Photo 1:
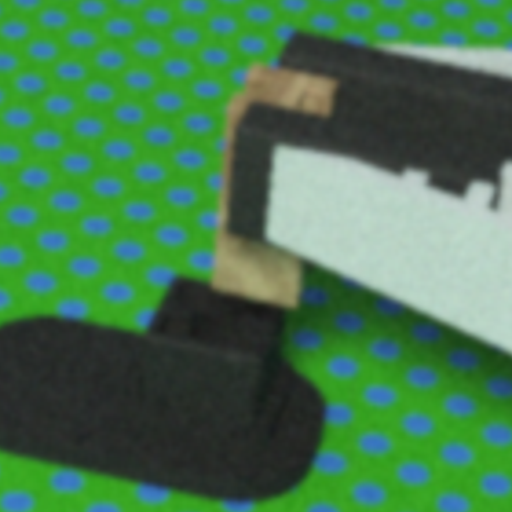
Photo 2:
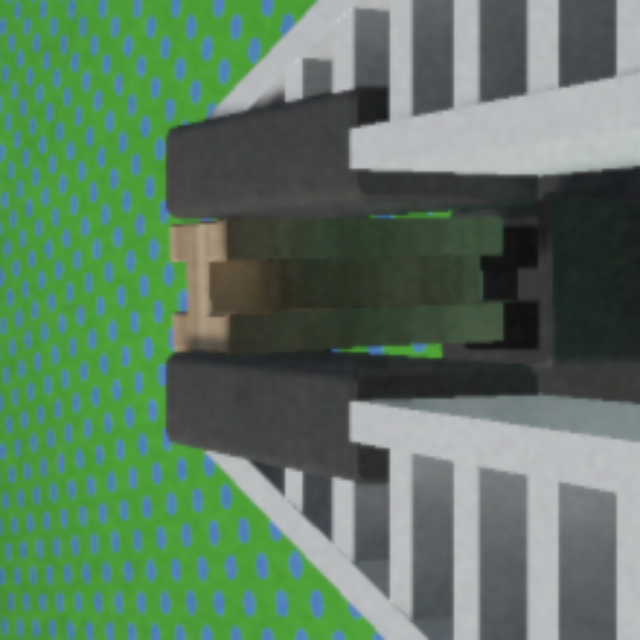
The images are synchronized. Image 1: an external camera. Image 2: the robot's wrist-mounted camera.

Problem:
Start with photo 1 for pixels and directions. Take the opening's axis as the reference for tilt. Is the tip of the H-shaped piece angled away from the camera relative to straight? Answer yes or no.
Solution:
yes
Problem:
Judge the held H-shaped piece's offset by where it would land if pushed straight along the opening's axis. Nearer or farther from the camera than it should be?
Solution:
nearer
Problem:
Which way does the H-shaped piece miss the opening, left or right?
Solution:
right
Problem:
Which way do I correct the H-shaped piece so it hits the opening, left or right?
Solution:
left
